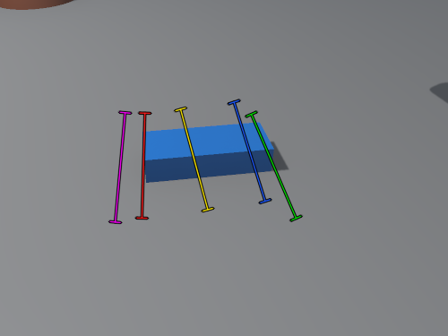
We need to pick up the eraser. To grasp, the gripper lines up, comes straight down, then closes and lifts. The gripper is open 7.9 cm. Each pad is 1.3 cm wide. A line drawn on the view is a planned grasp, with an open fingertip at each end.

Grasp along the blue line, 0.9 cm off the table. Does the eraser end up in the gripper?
Yes
